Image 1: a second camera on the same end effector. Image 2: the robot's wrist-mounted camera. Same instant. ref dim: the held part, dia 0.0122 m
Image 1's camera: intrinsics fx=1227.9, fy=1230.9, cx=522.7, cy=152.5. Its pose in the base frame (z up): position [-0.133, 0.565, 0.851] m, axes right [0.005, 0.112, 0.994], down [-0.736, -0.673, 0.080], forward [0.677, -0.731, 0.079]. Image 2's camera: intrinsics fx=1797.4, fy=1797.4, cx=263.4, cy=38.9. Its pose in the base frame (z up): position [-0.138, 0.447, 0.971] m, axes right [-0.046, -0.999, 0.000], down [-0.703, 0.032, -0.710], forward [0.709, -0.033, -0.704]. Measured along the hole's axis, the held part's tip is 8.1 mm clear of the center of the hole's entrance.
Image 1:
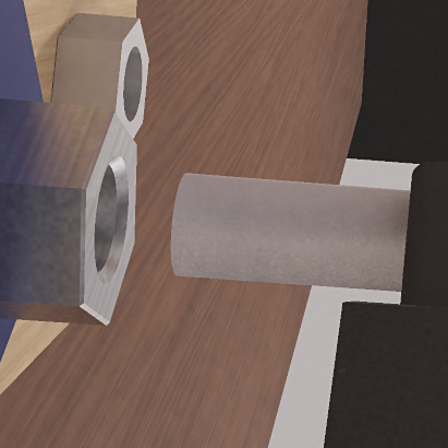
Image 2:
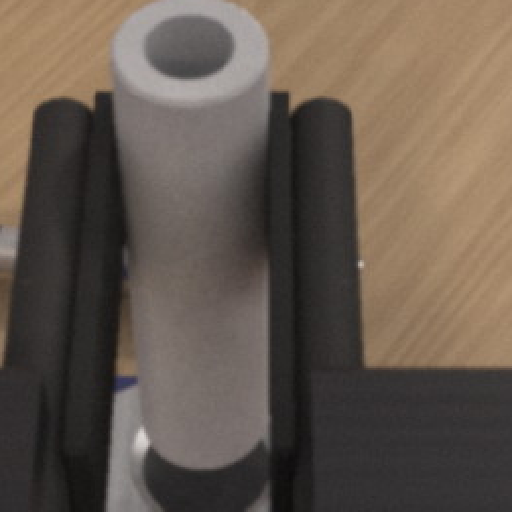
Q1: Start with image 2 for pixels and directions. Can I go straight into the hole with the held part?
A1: Yes. It's lined up and straight, so slide it straight in.
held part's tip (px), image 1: [182, 224]
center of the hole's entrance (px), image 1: [112, 219]
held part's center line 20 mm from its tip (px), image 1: [351, 236]
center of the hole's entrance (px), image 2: [205, 460]
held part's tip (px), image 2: [204, 413]
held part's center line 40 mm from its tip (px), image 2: [192, 133]
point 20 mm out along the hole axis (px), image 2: [200, 340]
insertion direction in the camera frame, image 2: [0.00, 0.71, 0.70]
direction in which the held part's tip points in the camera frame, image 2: [0.00, 0.71, 0.70]
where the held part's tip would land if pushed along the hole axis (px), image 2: [206, 459]
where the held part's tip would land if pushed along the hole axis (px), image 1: [112, 219]
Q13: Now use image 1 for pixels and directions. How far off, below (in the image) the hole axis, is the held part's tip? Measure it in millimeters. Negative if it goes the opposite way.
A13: 0.0
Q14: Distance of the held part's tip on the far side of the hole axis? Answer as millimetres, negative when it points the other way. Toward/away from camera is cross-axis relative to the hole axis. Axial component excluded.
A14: 0.0
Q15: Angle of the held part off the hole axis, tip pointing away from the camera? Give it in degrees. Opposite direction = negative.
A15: 0
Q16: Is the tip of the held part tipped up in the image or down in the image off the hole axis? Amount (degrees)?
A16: 0 degrees
